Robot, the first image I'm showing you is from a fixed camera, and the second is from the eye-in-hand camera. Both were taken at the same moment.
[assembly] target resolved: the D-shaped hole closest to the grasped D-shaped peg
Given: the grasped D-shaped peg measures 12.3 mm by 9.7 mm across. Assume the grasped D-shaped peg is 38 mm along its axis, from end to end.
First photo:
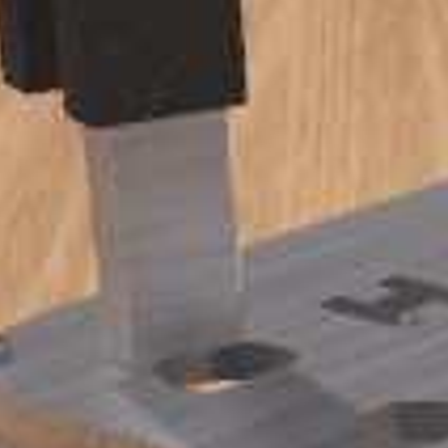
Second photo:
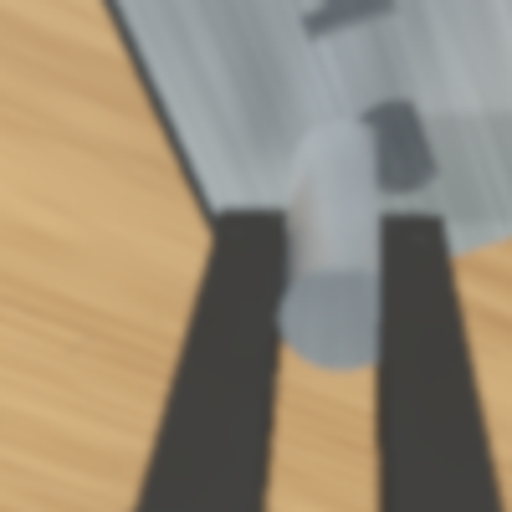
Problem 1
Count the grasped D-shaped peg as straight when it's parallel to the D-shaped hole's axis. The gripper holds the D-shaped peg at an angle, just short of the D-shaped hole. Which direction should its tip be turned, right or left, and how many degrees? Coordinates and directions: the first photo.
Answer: Left, 1.9 degrees
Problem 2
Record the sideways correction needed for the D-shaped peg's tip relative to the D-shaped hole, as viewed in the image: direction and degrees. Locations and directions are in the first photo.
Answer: Left, 1.9°
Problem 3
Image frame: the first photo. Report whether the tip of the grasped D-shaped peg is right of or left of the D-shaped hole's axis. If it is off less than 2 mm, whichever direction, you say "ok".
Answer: Left
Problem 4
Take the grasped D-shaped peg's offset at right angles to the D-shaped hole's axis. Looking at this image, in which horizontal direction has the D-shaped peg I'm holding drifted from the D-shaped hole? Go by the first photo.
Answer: To the left.
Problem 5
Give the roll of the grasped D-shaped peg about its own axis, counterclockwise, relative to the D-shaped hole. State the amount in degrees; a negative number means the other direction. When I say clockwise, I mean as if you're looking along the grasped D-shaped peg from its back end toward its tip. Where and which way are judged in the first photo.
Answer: -22.1
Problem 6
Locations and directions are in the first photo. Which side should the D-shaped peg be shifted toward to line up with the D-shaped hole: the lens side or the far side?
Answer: the lens side
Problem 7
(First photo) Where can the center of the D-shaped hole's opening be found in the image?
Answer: (228, 365)
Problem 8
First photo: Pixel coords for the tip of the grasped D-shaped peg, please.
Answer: (175, 343)
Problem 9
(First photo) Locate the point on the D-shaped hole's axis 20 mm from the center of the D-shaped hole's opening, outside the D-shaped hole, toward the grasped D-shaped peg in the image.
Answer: (216, 140)
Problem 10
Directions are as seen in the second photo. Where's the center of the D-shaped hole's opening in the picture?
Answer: (398, 147)
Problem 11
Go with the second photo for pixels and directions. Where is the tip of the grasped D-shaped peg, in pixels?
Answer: (345, 165)
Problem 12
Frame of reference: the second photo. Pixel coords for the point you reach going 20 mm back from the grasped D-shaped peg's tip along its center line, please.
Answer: (343, 238)
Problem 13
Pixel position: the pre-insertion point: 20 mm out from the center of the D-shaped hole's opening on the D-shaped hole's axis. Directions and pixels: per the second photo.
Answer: (411, 216)
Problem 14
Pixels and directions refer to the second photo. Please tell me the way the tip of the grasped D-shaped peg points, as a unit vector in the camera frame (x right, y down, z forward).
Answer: [-0.08, -0.45, 0.89]
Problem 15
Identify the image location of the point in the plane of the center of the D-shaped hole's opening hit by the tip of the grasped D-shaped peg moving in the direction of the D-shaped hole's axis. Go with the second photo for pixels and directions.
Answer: (344, 163)
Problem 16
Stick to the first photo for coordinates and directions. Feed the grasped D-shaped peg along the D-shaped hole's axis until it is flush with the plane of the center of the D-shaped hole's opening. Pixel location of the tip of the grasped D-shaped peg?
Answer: (175, 348)
